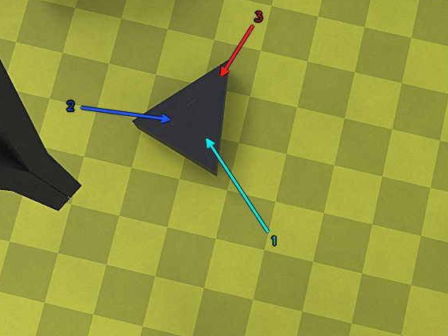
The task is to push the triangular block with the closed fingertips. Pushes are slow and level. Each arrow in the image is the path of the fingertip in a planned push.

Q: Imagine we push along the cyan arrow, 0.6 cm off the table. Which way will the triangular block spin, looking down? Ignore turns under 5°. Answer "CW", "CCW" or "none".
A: CW
